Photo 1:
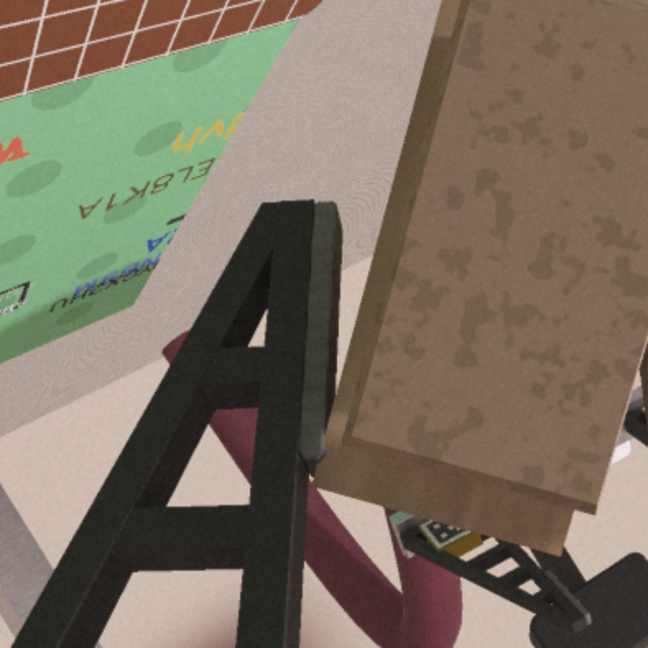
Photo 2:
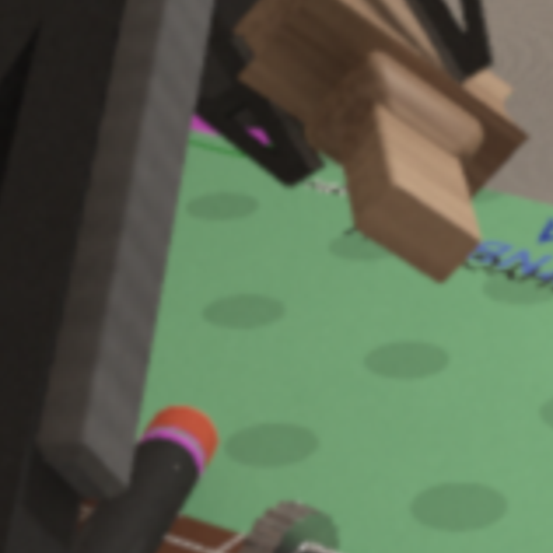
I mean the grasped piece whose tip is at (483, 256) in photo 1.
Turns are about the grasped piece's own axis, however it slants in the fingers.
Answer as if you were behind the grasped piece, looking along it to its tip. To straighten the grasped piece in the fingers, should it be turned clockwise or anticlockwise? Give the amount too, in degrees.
18 degrees anticlockwise

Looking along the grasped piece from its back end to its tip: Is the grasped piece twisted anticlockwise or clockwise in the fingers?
clockwise

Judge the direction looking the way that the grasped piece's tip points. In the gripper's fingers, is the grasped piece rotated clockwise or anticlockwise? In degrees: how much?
18 degrees clockwise

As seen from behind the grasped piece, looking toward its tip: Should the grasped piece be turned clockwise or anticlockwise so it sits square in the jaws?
anticlockwise
